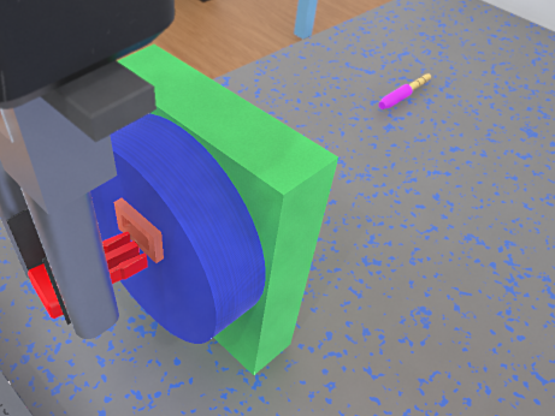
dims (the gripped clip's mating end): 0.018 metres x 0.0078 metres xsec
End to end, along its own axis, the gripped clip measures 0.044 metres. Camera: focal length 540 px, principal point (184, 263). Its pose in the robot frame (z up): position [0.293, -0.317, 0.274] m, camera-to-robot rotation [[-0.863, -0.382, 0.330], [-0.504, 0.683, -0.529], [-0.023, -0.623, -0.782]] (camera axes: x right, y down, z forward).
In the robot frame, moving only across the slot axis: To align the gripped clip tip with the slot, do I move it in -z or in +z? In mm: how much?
2.2 mm +z
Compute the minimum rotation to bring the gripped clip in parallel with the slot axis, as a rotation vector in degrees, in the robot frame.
[-1, 0, 8]
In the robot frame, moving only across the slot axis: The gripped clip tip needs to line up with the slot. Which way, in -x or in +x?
+x
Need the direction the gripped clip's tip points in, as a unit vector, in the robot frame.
[-0.46, -0.89, -0.02]
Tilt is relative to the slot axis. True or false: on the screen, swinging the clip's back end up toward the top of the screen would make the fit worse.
True
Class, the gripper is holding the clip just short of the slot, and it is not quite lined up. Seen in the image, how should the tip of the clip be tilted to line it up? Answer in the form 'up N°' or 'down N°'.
up 7°
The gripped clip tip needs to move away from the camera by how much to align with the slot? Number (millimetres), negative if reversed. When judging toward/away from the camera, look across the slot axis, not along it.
2.0
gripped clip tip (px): (137, 248)
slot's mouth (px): (135, 232)
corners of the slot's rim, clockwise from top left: (120, 213), (148, 238), (149, 252), (122, 227)
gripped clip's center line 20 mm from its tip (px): (94, 269)
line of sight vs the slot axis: 69°
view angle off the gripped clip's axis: 74°
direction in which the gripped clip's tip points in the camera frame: [0.84, -0.42, 0.33]
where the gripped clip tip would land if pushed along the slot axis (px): (144, 244)
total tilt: 8°
